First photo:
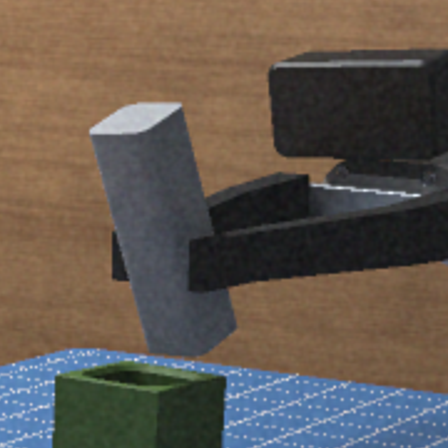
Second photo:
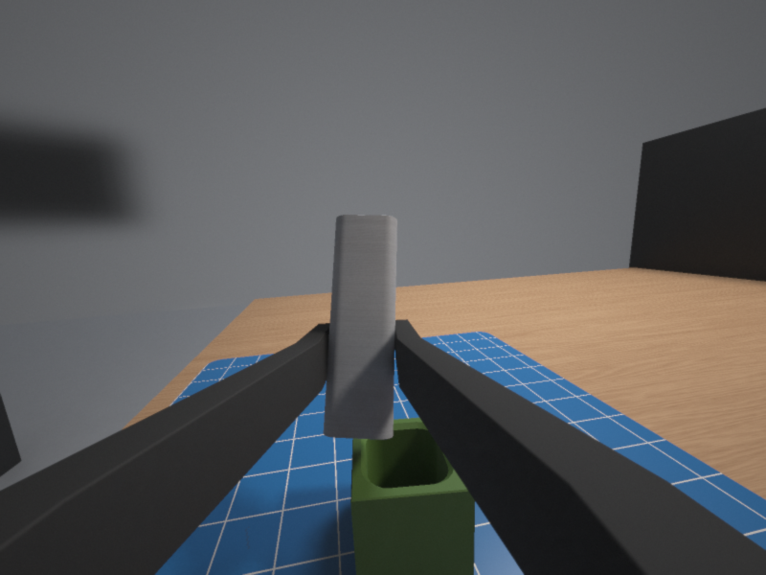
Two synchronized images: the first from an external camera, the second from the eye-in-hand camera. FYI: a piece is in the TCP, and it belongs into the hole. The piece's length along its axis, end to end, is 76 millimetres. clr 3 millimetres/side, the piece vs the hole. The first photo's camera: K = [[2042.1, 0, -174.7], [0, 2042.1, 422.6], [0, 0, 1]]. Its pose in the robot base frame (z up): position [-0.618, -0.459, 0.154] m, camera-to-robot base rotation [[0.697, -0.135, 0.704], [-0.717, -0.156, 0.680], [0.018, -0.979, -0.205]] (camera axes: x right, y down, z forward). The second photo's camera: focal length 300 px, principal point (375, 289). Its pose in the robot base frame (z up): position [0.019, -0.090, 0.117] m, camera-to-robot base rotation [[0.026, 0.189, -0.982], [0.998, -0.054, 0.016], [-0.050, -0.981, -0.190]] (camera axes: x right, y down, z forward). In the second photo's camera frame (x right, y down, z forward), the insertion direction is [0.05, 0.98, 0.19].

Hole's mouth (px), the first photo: (141, 375)
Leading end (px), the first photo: (192, 338)
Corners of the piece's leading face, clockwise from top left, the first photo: (142, 353), (184, 320), (243, 324), (201, 358)
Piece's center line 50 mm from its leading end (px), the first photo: (155, 195)
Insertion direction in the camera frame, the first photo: [-0.02, 0.98, 0.21]
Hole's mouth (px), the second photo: (404, 450)
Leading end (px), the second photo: (359, 428)
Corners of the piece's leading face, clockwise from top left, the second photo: (332, 419), (391, 422), (393, 440), (320, 437)
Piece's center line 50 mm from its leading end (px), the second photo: (365, 290)
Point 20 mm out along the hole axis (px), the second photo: (402, 402)
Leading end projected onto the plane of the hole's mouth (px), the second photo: (361, 461)
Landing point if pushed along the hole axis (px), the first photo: (190, 380)
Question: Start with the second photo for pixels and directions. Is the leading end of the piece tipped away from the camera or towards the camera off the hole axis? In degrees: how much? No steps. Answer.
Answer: Towards, 22 degrees
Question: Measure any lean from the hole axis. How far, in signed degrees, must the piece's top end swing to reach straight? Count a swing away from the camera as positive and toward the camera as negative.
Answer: -22°
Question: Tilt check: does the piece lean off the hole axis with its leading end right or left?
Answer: Left
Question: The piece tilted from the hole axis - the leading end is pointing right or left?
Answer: Left
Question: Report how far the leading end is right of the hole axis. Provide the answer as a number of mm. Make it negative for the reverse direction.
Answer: -16
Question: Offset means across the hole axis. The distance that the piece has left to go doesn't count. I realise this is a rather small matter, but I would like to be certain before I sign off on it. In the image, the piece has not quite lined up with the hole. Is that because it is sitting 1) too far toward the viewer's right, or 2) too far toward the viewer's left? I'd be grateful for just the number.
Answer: 2
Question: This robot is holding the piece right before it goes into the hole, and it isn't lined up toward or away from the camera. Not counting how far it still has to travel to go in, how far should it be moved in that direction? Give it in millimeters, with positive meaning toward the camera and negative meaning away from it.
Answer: -5 mm
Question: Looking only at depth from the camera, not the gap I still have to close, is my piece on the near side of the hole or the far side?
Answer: It's on the near side.
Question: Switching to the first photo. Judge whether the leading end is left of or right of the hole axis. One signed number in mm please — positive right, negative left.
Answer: 16
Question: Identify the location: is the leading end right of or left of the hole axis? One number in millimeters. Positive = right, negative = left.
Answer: 16
